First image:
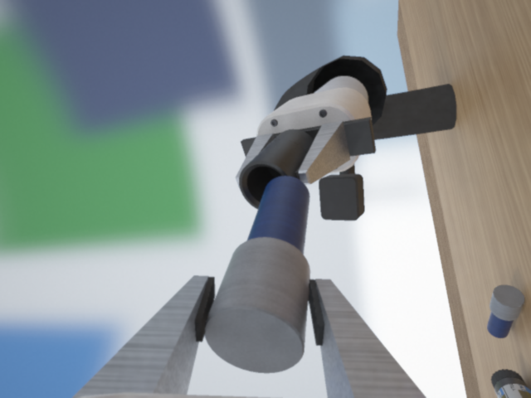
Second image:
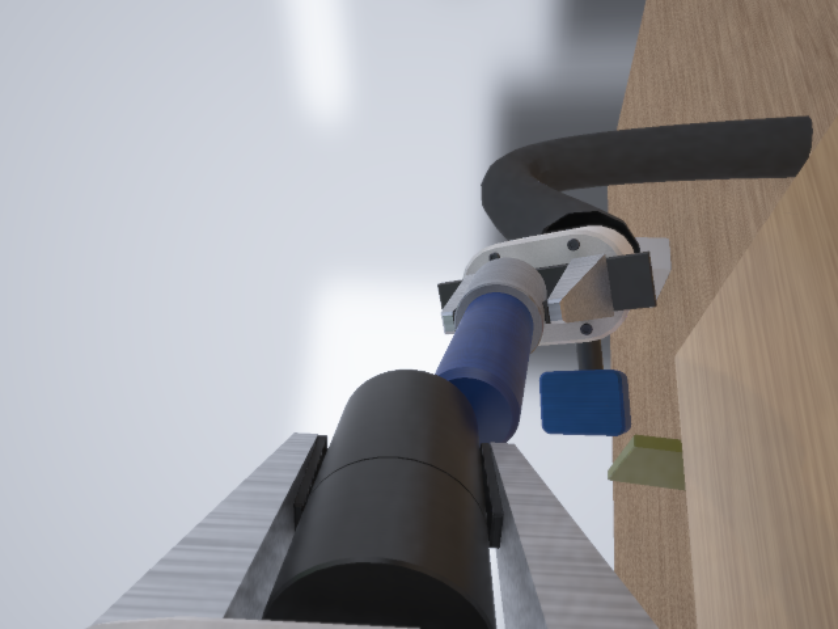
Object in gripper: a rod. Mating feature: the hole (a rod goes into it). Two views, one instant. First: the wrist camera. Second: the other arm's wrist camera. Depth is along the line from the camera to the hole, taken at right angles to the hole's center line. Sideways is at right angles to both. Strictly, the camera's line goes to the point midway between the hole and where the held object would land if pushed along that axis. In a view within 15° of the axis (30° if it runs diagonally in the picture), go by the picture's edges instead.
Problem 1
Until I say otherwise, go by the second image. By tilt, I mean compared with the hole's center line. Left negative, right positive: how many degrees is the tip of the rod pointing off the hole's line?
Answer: -11.7°

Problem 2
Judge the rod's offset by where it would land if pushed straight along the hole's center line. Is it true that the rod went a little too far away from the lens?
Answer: No

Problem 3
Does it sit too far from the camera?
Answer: No.

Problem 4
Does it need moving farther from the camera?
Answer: Yes.

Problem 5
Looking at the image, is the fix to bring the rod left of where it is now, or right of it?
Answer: The fix is to bring it left.

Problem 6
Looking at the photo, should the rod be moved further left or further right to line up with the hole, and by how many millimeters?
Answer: Further left, 13.1 mm

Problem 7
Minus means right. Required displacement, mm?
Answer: 13.1 mm

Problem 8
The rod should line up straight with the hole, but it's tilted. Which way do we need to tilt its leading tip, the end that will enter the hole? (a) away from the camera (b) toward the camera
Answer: b

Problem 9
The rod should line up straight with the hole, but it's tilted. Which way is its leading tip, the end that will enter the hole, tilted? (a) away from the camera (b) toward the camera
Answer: a
